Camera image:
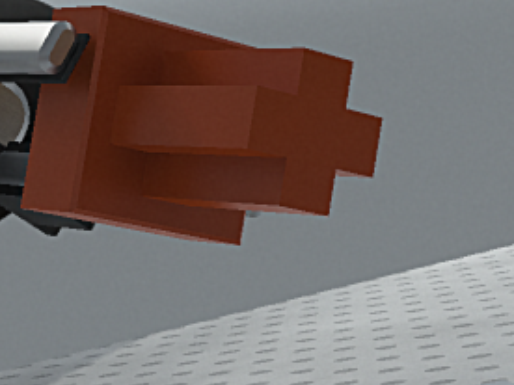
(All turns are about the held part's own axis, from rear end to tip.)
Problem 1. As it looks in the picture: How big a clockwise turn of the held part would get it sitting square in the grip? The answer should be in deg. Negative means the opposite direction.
20

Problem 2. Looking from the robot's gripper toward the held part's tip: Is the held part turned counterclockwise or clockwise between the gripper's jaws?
Clockwise

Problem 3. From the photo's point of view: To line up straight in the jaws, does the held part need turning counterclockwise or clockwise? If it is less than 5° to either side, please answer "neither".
Clockwise
